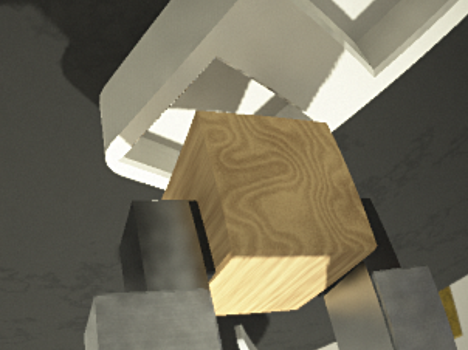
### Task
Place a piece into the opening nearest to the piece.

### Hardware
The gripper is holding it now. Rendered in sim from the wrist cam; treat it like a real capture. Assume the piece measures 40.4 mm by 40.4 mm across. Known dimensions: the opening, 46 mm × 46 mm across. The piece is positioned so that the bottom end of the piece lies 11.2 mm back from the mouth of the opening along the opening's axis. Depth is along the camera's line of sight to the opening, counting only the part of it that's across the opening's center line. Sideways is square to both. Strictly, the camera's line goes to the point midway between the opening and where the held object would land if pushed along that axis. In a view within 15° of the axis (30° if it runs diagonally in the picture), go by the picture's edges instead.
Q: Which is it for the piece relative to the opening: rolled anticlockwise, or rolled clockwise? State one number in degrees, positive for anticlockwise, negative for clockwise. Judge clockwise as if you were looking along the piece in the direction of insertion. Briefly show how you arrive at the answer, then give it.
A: Across its leading end, its midline runs from [179, 159] to [293, 164]
Matched to the opening, that would run from [192, 140] to [278, 179]
So it's rolled about 25° anticlockwise
Answer: +25

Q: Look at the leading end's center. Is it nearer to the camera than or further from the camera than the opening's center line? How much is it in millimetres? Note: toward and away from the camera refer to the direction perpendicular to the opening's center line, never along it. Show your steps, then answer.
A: Leading end at [240, 161], opening at [222, 140]
Gap along the axis ≈ 11.2 mm
Pushed straight in, it lands at [230, 133]
Its miss has a component of 4.6 px nearer to the camera
Scale that way ≈ 2.0 px/mm
Offset = 4.6 / 2.0 = 2.3 mm
Answer: 2.3 mm nearer

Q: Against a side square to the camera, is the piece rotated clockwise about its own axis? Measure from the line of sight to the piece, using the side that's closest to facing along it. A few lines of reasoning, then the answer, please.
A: Across its leading end, its midline runs from [179, 159] to [293, 164]
Square to the camera, that would run from [179, 180] to [300, 142]
So it's rolled about 32° clockwise
Answer: Yes

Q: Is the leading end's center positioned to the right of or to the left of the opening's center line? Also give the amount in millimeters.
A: 3.4 mm right
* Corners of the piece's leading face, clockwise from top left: [197, 110], [322, 122], [269, 199], [163, 197]
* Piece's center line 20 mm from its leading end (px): [257, 221]
